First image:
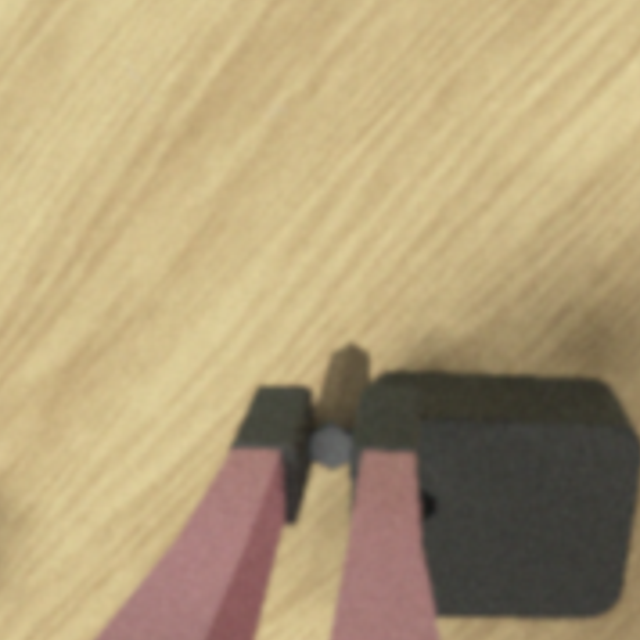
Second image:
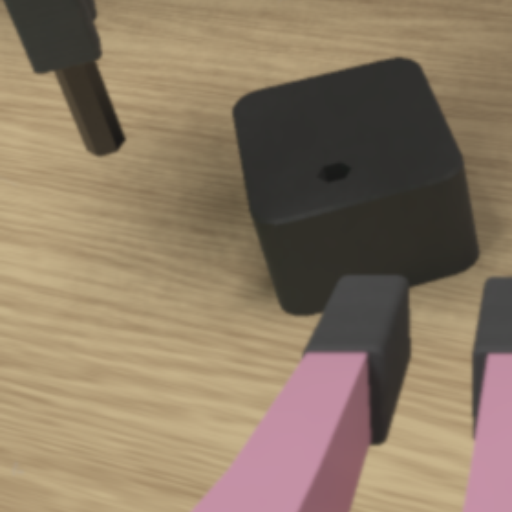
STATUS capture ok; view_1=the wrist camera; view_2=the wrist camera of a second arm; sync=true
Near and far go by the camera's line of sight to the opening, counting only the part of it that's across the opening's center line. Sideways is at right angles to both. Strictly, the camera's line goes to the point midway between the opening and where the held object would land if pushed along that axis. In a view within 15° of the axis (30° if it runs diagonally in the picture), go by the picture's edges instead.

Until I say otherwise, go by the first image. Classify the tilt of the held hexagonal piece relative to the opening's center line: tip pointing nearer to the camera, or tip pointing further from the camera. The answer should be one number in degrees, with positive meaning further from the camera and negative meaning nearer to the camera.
0

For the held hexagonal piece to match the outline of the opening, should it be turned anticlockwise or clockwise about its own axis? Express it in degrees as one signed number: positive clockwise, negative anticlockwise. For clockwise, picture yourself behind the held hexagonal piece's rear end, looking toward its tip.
3

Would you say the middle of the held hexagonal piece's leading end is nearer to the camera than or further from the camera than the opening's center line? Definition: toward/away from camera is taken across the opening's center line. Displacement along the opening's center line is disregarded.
nearer

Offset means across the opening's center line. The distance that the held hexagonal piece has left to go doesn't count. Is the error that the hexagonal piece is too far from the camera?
No
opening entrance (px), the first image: (420, 505)
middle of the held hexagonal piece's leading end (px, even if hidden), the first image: (351, 362)
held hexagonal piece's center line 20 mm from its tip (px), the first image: (340, 408)
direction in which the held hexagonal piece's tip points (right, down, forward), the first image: [-0.02, -0.28, 0.96]
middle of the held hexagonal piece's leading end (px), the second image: (107, 147)
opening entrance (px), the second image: (334, 172)
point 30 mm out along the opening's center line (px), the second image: (303, 54)
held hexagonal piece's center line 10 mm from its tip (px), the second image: (90, 103)
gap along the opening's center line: 27.6 mm
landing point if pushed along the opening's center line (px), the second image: (150, 257)
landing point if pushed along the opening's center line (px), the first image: (358, 313)

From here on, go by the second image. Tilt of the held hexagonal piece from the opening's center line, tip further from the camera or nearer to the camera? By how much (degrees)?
2° further

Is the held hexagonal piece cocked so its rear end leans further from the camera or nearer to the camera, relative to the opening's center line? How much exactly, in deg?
2° nearer

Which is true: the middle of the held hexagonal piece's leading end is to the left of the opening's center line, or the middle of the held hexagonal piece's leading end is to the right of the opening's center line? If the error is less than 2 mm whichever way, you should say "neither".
left

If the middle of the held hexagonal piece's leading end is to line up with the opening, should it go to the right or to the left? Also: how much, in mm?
41.2 mm right
